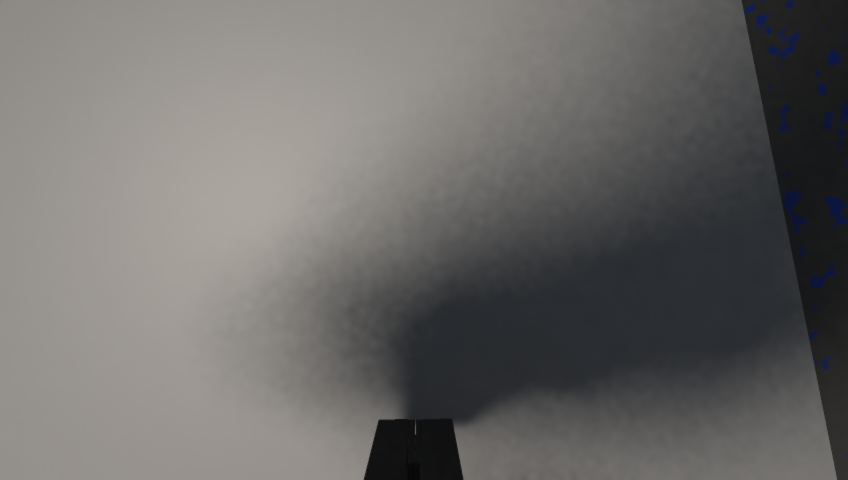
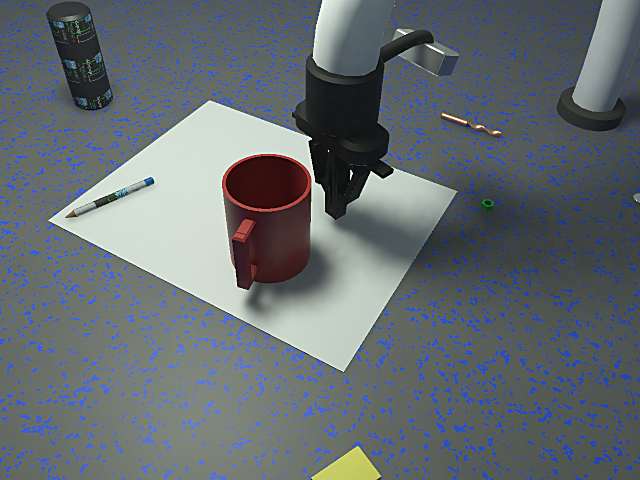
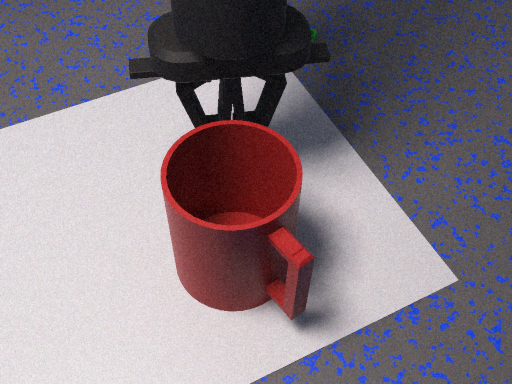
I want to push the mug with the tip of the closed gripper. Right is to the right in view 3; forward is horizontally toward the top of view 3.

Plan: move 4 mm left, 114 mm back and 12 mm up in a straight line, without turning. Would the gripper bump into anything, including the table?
Yes
